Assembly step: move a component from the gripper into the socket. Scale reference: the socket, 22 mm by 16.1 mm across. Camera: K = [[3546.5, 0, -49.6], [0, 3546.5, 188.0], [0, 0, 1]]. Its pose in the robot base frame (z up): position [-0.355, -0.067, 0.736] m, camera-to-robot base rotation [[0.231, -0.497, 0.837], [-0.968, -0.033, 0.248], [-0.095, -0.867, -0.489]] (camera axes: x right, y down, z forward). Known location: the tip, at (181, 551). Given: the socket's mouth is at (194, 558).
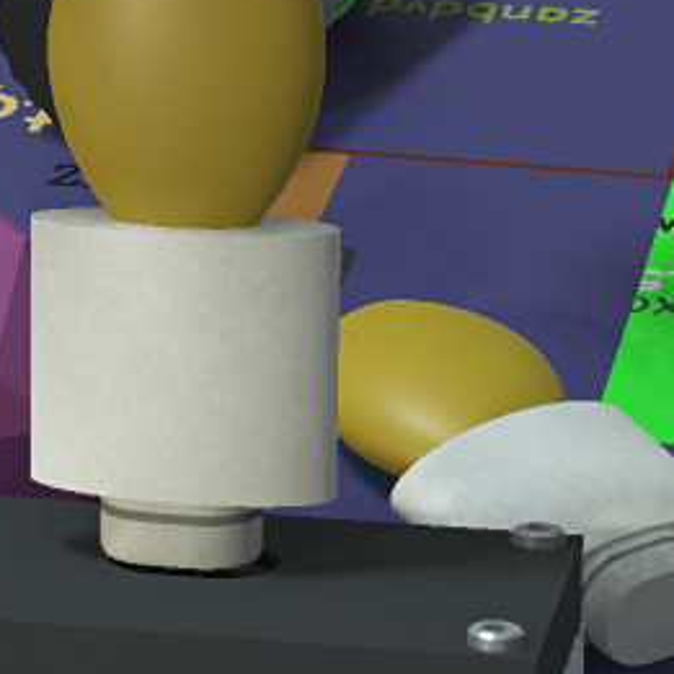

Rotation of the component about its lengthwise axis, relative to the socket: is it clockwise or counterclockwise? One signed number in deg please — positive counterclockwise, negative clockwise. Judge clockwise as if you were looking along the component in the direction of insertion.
-4

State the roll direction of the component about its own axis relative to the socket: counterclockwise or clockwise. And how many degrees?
clockwise, 4°

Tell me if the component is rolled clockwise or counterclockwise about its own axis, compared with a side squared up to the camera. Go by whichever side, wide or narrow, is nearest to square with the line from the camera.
clockwise

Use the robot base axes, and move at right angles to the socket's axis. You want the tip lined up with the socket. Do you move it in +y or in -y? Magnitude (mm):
-y, 1.8 mm

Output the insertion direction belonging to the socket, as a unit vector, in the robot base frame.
[-0.35, 0.01, -0.94]

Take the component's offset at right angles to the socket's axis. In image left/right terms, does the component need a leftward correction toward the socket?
No

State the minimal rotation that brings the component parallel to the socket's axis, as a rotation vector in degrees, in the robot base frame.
[0, 0, 0]

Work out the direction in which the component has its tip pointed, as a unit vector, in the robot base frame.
[-0.35, 0.01, -0.94]

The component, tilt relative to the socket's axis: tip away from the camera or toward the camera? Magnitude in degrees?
0°
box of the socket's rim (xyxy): [112, 541, 276, 576]
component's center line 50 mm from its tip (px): (184, 182)
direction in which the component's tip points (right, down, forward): [0.00, 0.99, 0.17]
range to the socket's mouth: 47.6 cm
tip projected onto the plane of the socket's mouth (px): (181, 556)
